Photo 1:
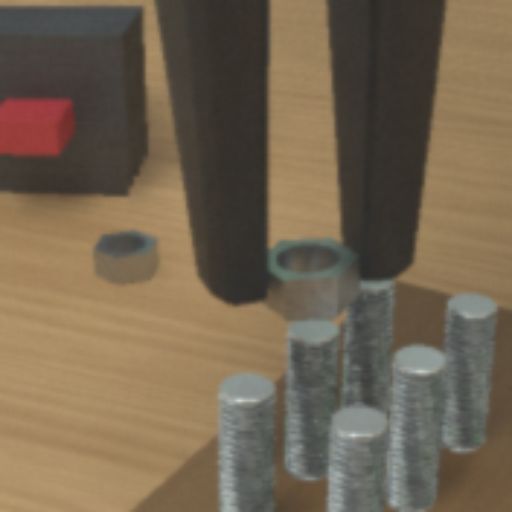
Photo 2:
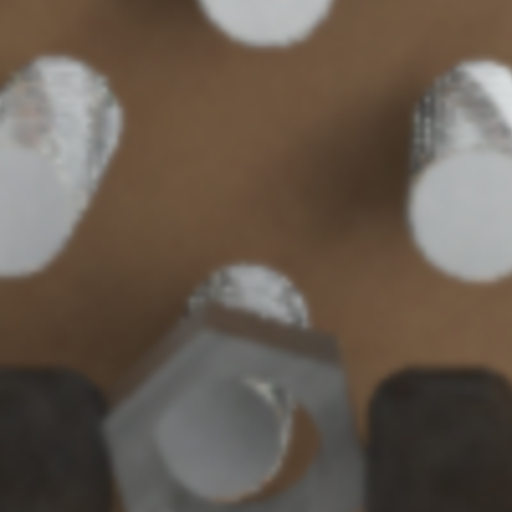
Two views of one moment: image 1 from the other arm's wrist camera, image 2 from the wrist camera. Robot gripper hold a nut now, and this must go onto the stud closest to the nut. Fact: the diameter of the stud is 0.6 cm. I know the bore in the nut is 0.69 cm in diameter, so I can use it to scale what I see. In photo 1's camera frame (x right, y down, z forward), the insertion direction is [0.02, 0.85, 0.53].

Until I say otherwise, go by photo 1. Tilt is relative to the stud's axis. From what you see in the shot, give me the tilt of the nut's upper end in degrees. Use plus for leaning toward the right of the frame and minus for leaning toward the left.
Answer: -3.2°
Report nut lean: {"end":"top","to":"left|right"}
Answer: {"end":"top","to":"left"}
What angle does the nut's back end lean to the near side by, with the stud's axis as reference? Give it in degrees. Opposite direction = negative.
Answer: 0.9
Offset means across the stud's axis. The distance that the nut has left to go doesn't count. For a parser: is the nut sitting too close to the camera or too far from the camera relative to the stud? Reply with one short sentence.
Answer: It is too close to the camera.
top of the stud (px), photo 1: (313, 328)
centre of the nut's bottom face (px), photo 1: (309, 300)
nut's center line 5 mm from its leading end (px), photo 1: (307, 259)
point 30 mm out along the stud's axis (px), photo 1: (317, 73)
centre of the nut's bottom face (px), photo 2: (239, 423)
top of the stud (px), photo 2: (218, 436)
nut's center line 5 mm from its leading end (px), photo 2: (237, 460)
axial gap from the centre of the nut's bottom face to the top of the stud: 4.8 mm
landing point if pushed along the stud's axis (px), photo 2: (246, 391)
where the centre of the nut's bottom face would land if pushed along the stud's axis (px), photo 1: (308, 338)
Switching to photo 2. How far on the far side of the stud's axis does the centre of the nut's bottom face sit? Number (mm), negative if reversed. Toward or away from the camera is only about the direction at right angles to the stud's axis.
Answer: -2.2
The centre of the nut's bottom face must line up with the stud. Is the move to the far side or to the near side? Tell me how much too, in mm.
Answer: far side, 2.2 mm
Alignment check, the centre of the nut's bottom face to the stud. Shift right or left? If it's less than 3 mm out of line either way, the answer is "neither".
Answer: neither
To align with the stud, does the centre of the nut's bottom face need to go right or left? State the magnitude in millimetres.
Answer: left, 0.7 mm
